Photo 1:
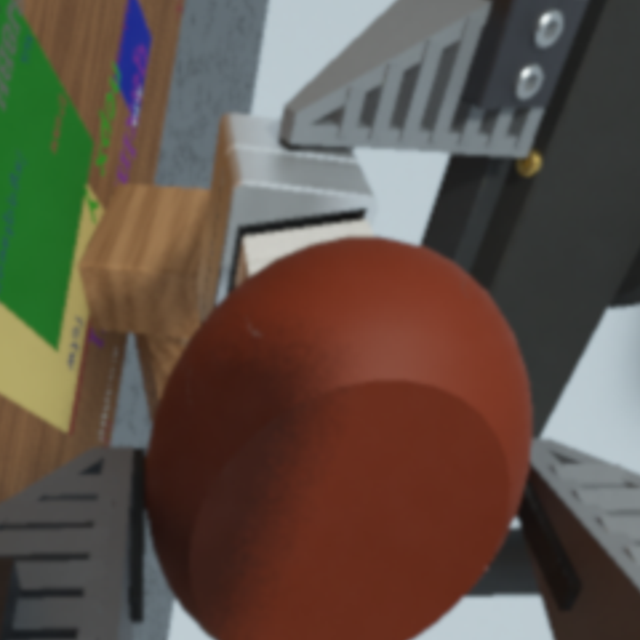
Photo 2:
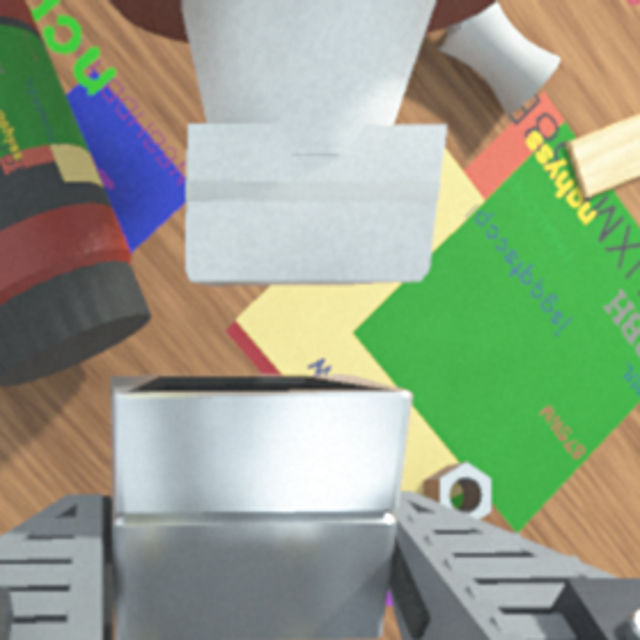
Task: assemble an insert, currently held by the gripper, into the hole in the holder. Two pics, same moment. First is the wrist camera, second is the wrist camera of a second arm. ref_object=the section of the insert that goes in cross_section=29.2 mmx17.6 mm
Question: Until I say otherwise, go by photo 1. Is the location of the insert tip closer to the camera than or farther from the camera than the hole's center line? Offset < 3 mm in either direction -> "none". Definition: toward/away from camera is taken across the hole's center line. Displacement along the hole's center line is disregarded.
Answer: Closer
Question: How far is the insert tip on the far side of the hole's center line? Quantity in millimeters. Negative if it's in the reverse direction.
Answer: -5.9
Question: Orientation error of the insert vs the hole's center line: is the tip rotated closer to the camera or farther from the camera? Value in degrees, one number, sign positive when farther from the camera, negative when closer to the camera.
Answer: 0
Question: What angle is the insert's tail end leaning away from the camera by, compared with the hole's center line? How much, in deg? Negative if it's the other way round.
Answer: 0
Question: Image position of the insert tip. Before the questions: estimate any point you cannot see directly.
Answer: (287, 299)
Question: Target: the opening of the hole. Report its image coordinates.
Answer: (285, 292)
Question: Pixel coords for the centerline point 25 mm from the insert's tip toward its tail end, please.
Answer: (308, 391)
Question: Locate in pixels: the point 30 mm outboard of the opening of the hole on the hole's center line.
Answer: (309, 393)
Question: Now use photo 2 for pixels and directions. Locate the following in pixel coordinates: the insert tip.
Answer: (289, 283)
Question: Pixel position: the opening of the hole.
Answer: (246, 383)
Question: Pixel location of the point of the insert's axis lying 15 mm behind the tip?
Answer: (297, 154)
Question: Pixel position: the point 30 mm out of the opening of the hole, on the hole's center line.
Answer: (259, 125)
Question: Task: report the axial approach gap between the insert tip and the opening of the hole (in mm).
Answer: 12.4
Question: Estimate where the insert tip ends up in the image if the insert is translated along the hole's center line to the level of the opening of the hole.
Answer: (283, 381)
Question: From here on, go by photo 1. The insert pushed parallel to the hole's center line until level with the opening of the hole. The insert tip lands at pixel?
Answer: (278, 262)
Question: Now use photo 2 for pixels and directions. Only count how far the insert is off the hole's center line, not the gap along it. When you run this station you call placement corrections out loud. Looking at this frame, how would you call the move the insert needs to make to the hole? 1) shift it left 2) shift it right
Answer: 1
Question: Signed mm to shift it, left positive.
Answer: 4.8 mm
